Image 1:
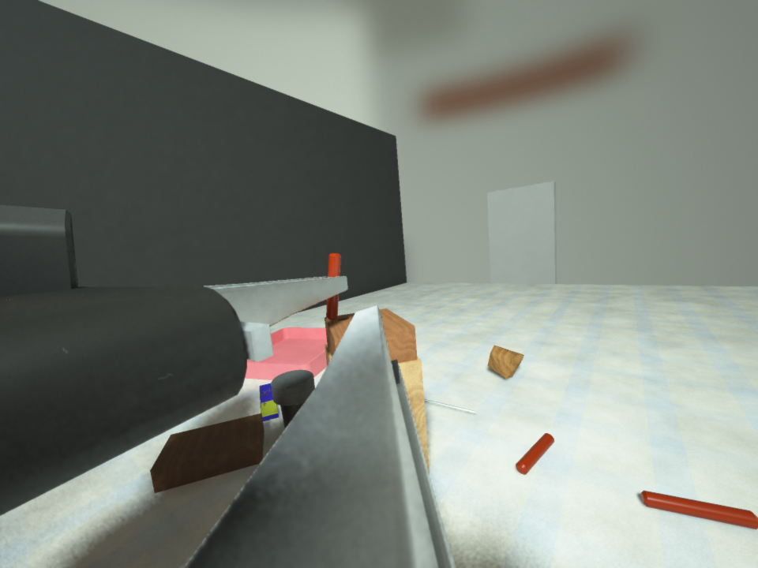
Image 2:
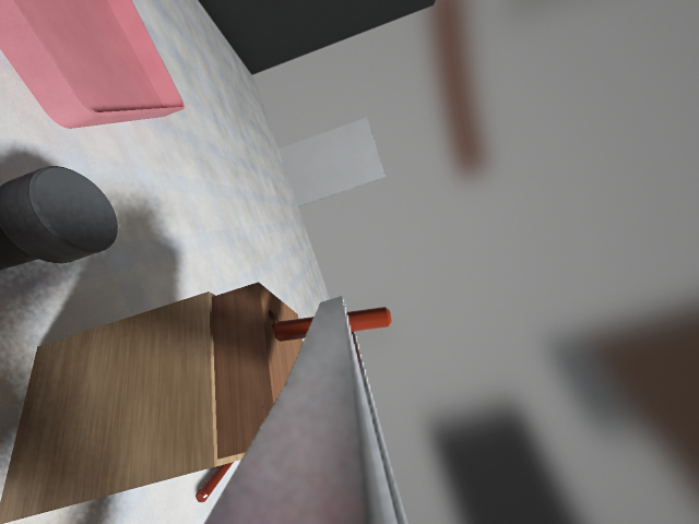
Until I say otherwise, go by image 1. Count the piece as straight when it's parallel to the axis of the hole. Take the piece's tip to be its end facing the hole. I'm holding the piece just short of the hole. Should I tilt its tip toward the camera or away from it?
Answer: Toward the camera.
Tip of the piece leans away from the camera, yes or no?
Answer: Yes
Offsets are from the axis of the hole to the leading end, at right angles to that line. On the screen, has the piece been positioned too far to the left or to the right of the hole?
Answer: It has been positioned too far to the left.
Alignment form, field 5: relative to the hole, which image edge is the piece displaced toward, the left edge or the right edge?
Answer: Left edge
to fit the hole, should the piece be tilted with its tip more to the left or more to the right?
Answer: right
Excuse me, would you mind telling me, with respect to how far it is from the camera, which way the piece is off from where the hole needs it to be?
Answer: Too near the camera
